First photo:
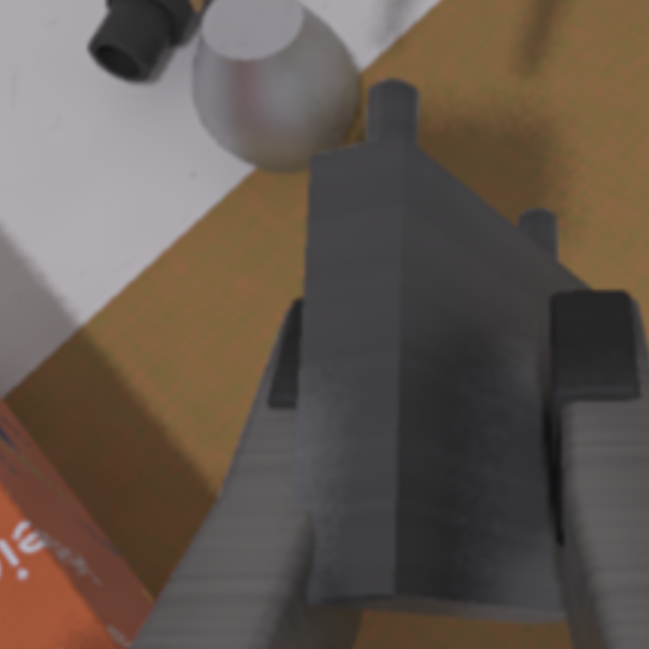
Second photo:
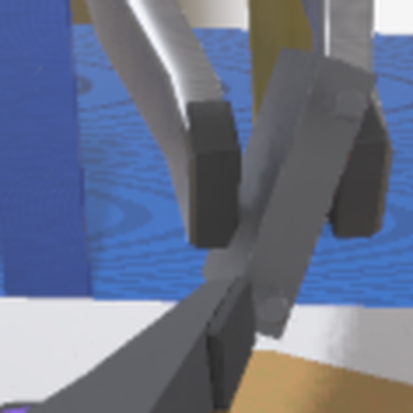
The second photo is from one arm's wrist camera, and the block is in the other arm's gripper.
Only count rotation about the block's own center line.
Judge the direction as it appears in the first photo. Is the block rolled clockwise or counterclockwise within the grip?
counterclockwise
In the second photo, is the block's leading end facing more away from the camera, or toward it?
toward
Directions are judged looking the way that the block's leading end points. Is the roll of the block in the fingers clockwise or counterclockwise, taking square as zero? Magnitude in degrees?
22.4° counterclockwise
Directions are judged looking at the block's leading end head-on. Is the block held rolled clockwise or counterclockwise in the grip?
clockwise
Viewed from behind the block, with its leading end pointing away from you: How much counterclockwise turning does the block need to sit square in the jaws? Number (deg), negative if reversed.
-22.4
